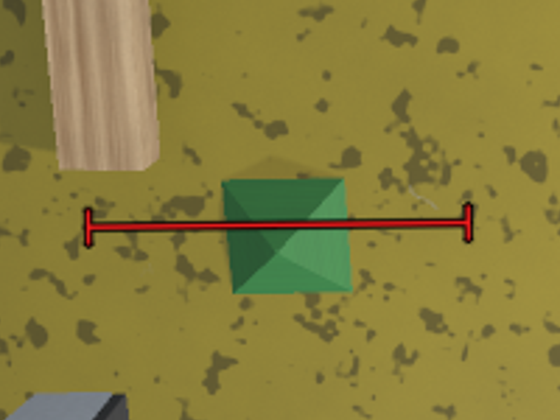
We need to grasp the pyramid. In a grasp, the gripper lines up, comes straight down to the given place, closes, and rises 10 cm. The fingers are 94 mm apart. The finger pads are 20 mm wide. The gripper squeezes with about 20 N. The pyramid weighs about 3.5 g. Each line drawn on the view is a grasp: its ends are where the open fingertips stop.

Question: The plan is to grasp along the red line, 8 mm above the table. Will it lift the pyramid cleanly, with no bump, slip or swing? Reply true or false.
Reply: false
